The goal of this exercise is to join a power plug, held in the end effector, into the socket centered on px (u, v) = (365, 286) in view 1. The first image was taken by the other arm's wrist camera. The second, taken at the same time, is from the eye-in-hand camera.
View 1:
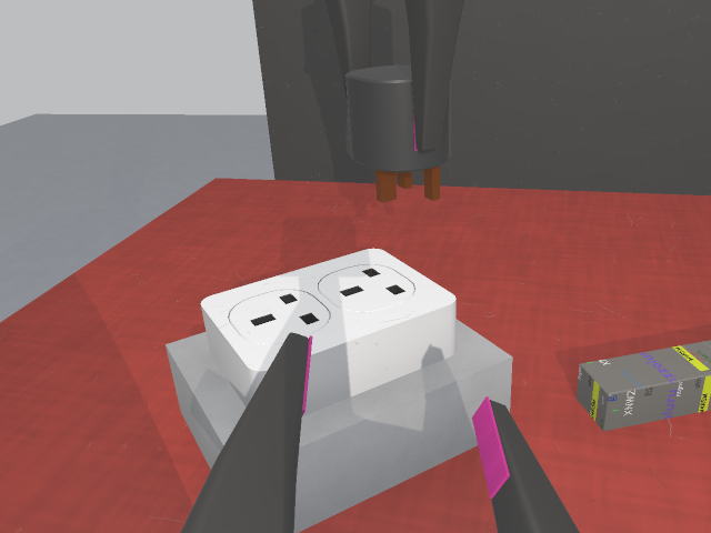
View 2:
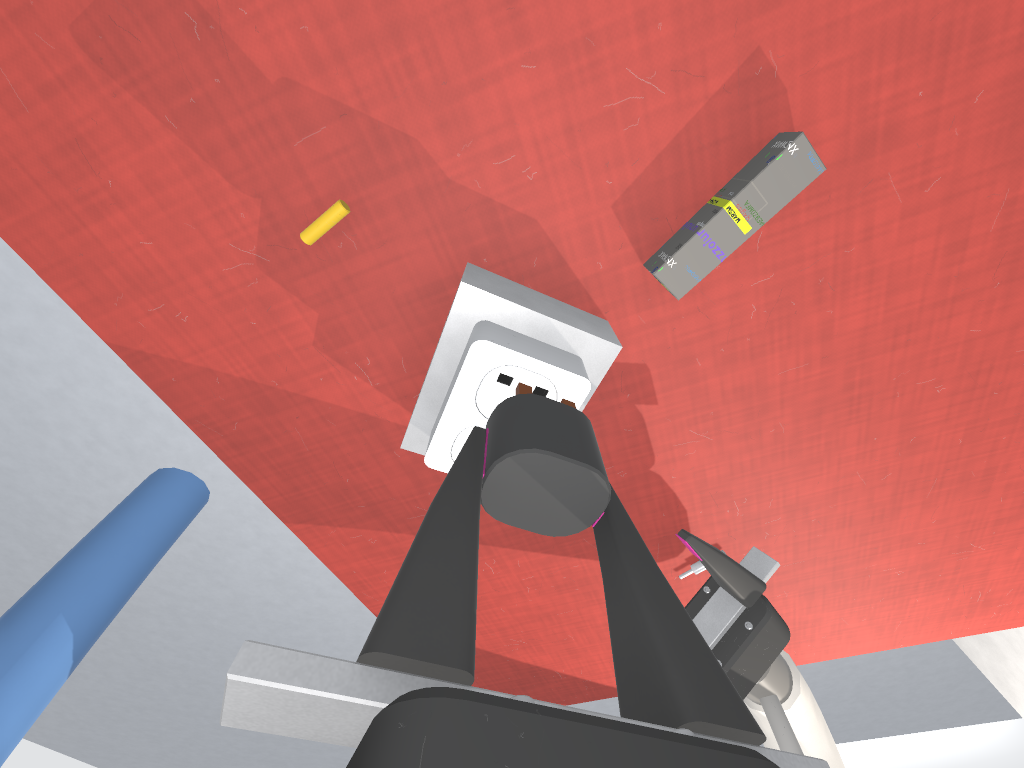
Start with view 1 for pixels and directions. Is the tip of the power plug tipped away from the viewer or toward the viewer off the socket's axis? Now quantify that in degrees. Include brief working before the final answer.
If it were straight, the power plug would be seen about 70° from end-on
It's seen about 72° from end-on
Its rear end leans 72 - 70 = 2° away from the viewer, so its tip points toward the viewer
Answer: 2° toward

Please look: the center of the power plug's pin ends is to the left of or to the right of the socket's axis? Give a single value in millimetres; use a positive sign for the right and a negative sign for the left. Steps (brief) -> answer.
Tip at [400, 196], socket at [365, 286]
Gap along the axis ≈ 39.7 mm
Pushed straight in, it lands at [403, 274]
Its miss has a component of 38.5 px to the right
Scale that way ≈ 2.11 px/mm
Offset = 38.5 / 2.11 = 18.2 mm
Answer: +18.2

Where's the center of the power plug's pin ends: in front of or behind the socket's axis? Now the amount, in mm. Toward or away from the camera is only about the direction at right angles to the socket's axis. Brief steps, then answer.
View 1: tip at [400, 196], socket at [365, 286]
View 2: tip at [536, 411], socket at [516, 399]
Let g be the gap along the axis, d the offset away from view 1's camera, and s the offset to the right in view 1
s ≈ 18.3 mm
In view 1 it looks 39.6 mm out along the axis: 0.88 g + 0.47 d - 0.02 s = 39.6
In view 2 it looks 6.2 mm out along the axis: 0.55 g - 0.69 d - 0.47 s = 6.2
Solving: g = 39.9 mm, d = 10.3 mm
Answer: 10.3 mm behind
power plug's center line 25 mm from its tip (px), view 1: [399, 142]
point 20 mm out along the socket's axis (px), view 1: [363, 247]
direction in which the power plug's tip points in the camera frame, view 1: [0.06, 0.91, 0.41]
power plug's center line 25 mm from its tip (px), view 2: [539, 444]
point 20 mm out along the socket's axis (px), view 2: [517, 419]
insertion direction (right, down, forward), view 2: [-0.01, -0.52, 0.86]
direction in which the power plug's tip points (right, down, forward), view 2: [0.00, -0.49, 0.87]
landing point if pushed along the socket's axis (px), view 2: [532, 370]
